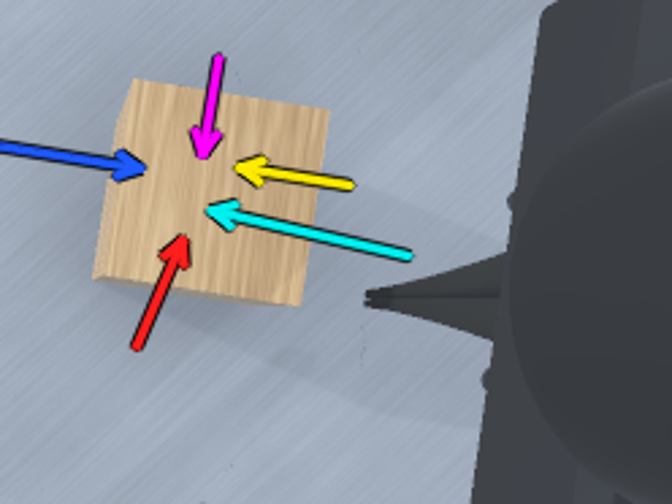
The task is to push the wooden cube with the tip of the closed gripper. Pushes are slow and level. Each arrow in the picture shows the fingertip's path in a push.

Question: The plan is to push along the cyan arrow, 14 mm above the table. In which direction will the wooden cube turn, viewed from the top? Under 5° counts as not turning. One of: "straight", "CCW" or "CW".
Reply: straight
